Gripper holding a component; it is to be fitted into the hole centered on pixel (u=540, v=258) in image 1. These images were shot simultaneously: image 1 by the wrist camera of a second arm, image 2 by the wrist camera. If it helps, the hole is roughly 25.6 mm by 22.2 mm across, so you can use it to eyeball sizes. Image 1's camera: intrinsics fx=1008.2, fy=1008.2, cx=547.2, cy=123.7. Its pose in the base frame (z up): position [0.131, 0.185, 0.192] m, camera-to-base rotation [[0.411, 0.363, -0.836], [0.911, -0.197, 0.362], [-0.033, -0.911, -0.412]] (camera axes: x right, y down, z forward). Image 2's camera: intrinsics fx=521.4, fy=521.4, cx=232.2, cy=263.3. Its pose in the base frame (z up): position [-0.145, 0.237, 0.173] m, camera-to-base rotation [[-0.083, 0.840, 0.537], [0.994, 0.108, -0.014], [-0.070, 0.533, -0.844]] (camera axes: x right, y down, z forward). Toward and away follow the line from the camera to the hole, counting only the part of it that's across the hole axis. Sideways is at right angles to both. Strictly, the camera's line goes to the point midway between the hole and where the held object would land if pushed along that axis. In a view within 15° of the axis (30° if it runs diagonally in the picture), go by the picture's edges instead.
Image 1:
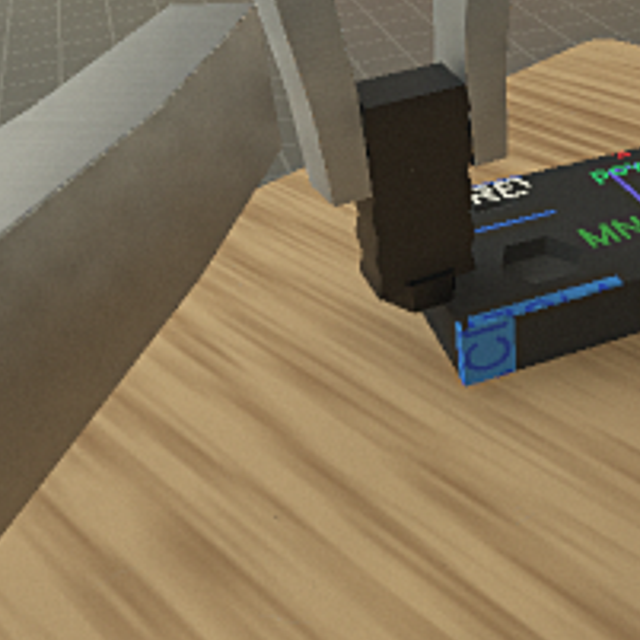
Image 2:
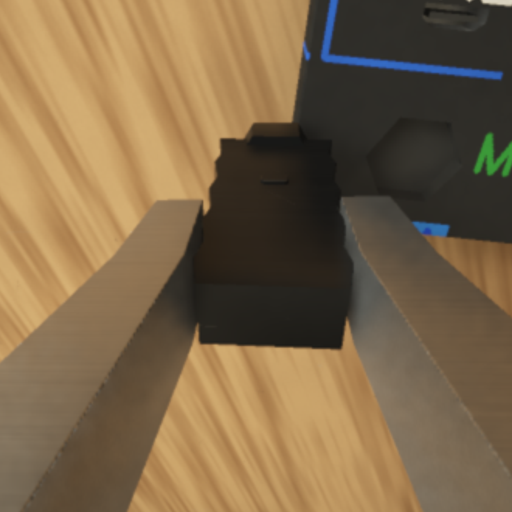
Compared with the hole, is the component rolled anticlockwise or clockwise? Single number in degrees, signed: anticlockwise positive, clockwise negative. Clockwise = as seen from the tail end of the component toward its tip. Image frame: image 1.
6
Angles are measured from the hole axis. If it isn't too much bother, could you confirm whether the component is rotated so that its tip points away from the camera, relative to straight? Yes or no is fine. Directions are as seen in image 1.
Yes
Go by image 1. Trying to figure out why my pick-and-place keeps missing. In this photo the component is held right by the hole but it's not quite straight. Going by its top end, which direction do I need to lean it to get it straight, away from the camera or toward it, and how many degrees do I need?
Away from the camera, 5°
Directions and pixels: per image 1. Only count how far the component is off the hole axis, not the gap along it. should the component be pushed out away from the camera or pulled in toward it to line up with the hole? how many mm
pushed out away from the camera, 13.4 mm
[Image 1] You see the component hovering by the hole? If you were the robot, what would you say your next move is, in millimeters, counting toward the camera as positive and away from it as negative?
-13.4 mm
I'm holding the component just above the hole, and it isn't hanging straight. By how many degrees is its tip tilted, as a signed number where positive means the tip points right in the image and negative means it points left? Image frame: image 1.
-2°
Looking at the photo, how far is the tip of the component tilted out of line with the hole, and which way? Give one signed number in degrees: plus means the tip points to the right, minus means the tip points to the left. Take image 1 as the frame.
-2°
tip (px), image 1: [419, 288]
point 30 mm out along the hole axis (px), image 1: [537, 165]
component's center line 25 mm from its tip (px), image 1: [413, 211]
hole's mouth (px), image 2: [413, 161]
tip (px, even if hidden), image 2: [274, 156]
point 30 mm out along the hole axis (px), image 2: [444, 212]
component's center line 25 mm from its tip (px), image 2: [273, 205]
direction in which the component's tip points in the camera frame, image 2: [0.08, -0.61, 0.79]
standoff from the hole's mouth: 2.2 mm
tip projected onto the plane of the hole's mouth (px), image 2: [274, 153]
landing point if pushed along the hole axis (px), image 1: [420, 295]
